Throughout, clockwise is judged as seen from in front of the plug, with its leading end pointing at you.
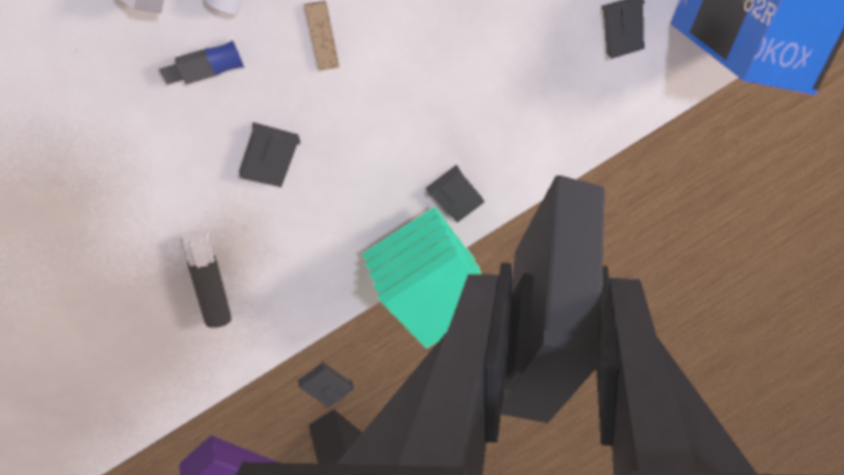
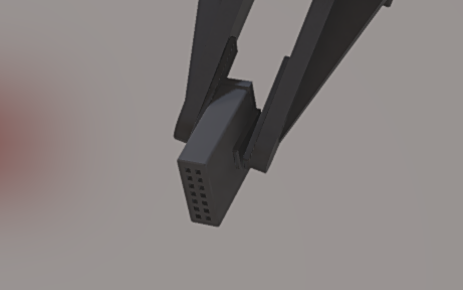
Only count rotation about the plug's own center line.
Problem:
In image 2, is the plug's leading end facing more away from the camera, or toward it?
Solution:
toward
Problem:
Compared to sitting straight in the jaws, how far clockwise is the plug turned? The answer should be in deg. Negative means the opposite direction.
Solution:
-18.0
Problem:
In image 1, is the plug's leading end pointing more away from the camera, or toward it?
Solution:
away
